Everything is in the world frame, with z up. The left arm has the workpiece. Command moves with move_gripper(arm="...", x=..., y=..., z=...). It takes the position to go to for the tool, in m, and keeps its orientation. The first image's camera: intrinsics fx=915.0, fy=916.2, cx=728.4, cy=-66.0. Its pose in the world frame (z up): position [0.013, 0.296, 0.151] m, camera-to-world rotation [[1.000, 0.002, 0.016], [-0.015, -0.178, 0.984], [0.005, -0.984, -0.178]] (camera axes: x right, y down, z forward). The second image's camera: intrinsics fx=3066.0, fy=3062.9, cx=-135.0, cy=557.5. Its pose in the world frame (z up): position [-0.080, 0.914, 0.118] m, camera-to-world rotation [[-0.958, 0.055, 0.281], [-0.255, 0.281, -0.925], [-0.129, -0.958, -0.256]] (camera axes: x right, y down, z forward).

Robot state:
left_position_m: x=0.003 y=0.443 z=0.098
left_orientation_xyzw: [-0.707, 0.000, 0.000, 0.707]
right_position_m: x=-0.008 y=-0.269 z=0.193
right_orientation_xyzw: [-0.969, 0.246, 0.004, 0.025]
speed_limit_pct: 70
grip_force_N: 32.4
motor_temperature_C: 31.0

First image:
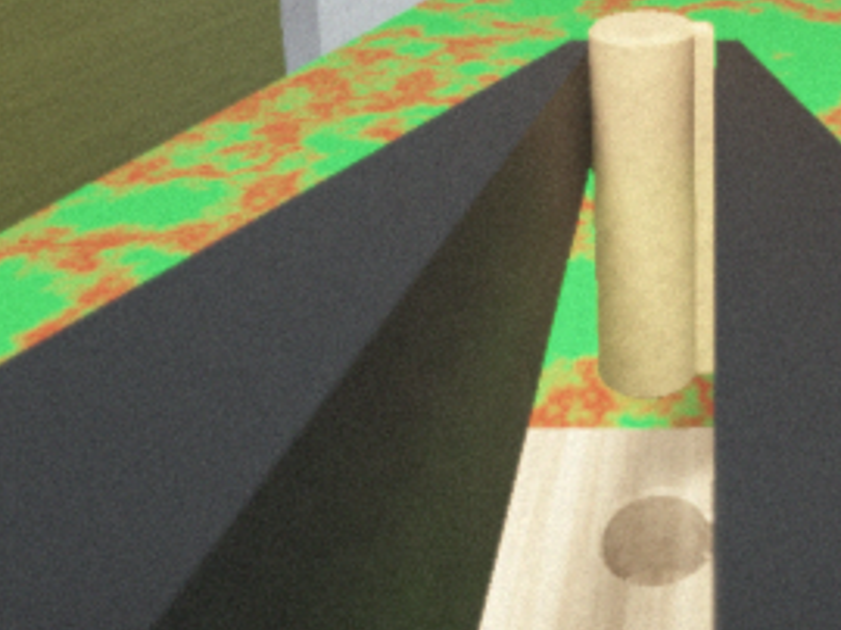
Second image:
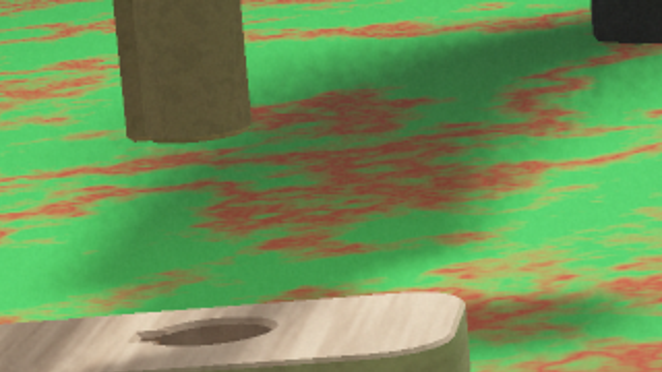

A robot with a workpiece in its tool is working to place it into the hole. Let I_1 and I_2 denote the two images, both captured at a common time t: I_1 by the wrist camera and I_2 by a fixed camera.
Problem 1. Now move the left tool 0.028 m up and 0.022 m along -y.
move_gripper(arm="left", x=0.003, y=0.421, z=0.126)
